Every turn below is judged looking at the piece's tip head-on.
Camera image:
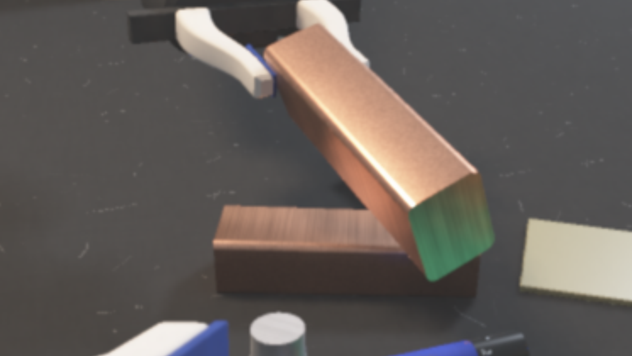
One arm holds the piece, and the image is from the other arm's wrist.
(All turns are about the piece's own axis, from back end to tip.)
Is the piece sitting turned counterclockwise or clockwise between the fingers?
counterclockwise
